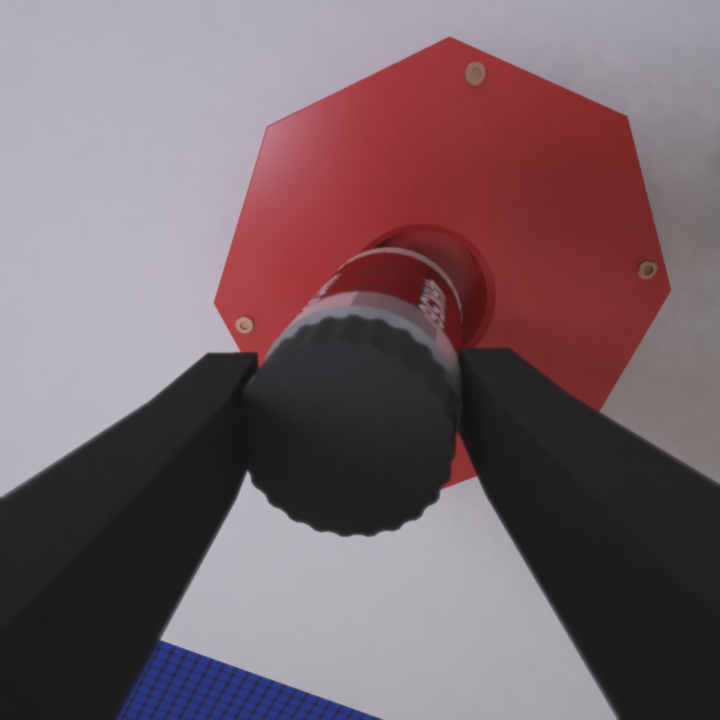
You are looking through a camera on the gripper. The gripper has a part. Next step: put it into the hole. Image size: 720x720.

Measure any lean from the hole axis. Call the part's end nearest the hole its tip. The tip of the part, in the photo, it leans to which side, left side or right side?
right
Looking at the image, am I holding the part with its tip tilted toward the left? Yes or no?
No
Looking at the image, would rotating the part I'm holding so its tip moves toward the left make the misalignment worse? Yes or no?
No
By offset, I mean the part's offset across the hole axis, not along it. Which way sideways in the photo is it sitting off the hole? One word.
left
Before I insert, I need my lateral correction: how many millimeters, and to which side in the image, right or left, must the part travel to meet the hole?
8.0 mm, right
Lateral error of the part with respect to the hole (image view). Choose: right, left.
Left
